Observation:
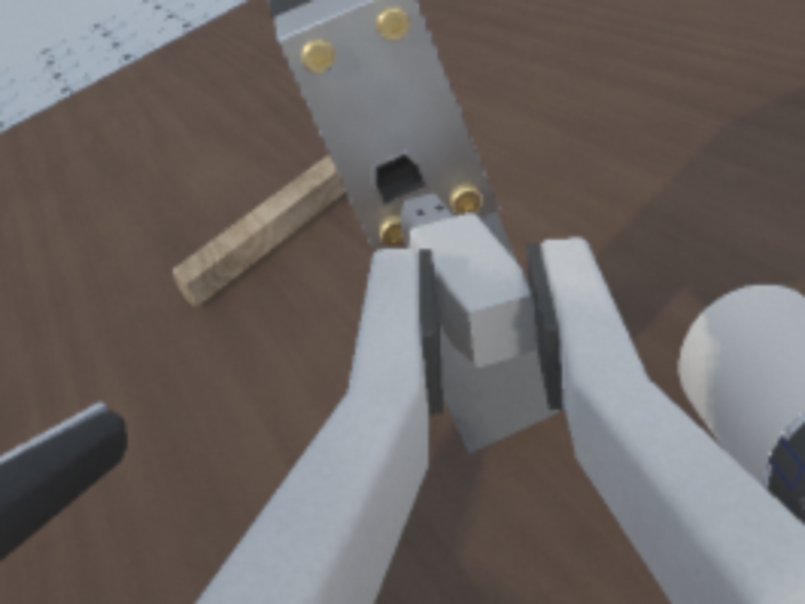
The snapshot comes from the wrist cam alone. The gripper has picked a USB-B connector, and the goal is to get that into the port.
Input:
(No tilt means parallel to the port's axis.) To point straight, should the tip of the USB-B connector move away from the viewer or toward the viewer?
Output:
toward

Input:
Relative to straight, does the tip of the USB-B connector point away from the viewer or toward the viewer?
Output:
away

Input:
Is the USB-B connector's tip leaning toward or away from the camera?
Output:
It's leaning away from the camera.

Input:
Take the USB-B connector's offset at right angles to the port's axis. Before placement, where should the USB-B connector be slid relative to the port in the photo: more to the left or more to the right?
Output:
It should be slid more to the left.

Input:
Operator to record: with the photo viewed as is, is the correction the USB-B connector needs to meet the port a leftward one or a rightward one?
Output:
Leftward

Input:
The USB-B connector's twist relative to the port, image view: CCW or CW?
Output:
CW

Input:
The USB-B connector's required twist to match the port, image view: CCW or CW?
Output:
CCW

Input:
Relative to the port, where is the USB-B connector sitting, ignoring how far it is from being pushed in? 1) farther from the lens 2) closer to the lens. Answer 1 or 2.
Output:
1

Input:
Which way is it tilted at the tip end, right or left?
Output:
left
